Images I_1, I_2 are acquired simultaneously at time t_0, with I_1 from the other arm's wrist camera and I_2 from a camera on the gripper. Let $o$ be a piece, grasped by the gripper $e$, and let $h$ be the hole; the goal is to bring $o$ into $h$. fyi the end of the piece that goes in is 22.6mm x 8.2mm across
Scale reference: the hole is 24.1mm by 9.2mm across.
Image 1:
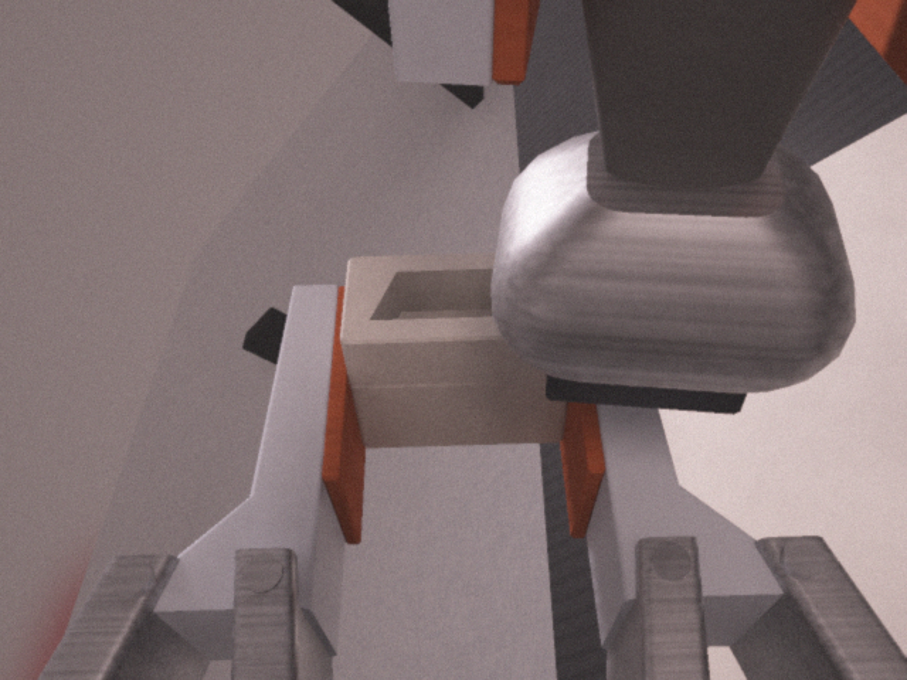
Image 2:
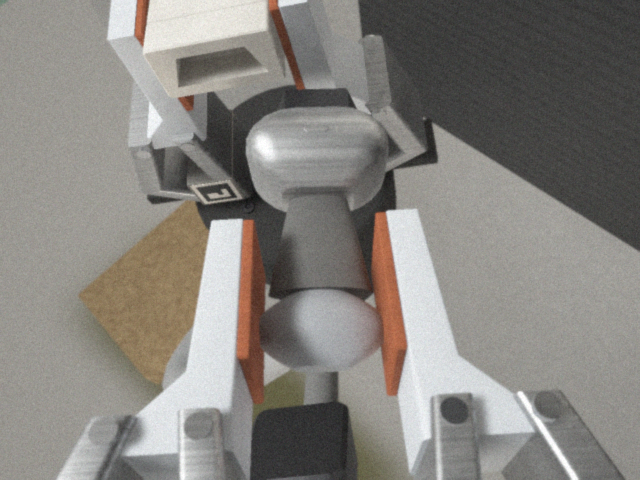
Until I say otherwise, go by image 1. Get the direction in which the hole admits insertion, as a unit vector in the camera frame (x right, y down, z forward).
[0.03, 0.65, 0.76]

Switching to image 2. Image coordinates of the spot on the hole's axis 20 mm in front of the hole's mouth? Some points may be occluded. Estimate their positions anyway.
(213, 131)

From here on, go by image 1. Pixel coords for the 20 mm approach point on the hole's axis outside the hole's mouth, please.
(454, 174)

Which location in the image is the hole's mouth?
(457, 293)

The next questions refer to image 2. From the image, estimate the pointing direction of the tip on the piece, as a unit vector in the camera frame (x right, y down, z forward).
[-0.02, -0.89, 0.45]

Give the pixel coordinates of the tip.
(316, 99)

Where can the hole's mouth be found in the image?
(216, 66)

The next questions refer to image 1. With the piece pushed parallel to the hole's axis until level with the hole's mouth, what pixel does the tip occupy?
(639, 384)

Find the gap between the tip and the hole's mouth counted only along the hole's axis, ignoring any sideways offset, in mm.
0.5 mm

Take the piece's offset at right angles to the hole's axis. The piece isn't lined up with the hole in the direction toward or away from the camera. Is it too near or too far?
Too near

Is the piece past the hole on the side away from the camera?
No

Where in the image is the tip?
(639, 381)

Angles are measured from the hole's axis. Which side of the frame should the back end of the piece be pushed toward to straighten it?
Right

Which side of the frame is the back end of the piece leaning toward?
Left

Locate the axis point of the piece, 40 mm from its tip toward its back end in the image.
(697, 89)

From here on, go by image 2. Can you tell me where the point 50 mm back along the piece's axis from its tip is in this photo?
(319, 270)

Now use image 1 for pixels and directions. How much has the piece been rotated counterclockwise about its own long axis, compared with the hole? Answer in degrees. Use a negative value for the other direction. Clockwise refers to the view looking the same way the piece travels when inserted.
-9

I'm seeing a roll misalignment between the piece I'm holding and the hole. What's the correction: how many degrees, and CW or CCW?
9° CCW

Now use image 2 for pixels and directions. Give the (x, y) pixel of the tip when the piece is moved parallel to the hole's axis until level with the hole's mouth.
(316, 97)

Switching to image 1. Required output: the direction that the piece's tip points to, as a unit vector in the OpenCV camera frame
[0.06, 0.65, 0.76]

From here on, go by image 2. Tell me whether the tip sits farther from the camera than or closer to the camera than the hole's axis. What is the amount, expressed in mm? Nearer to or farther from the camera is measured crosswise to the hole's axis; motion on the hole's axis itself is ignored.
farther, 10.6 mm
